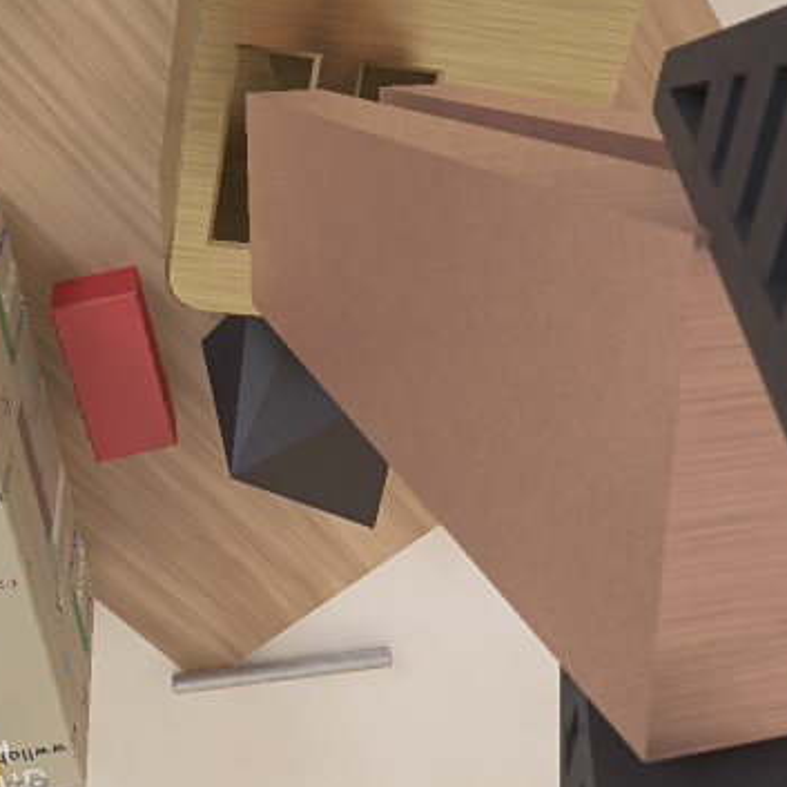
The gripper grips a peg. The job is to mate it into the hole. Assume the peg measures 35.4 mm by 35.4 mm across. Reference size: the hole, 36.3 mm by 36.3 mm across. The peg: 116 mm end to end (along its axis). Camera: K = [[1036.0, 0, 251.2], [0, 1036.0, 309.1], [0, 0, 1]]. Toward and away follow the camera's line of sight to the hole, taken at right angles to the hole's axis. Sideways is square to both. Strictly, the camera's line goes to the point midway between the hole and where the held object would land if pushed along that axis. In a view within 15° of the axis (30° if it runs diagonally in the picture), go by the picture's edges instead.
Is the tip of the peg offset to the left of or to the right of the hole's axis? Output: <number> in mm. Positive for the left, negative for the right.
-1.4
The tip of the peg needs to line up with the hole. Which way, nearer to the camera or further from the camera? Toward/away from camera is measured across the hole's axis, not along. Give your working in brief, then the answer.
Tip at (350, 194), hole at (322, 160)
Gap along the axis ≈ 16.7 mm
Pushed straight in, it lands at (333, 163)
Its miss has a component of 7.6 px further from the camera
Scale that way ≈ 5.09 px/mm
Offset = 7.6 / 5.09 = 1.5 mm
Final answer: Nearer
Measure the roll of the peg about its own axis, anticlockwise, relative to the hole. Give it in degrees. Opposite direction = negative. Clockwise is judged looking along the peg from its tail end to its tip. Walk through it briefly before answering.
Across its tip, its midline runs from (350, 294) to (350, 88)
Matched to the hole, that would run from (336, 294) to (365, 88)
So it's rolled about 8° anticlockwise
Final answer: 8
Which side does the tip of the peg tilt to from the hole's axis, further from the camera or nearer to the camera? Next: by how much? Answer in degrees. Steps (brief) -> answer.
Tip at (350, 194)
50 mm back along its center line: (475, 258)
If it were straight, that would be at (424, 328)
The difference has a component of 33.6 px nearer to the camera
At about 6.87 px/mm, that's 33.6 / 6.87 = 4.9 mm
Its tail end leans asin(4.9 / 50) = 6° that way, so its tip points further from the camera
Final answer: 6 degrees further
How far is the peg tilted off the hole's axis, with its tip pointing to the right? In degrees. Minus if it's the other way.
-11
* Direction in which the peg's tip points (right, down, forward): [-0.22, -0.27, 0.94]
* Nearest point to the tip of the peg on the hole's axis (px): (338, 191)
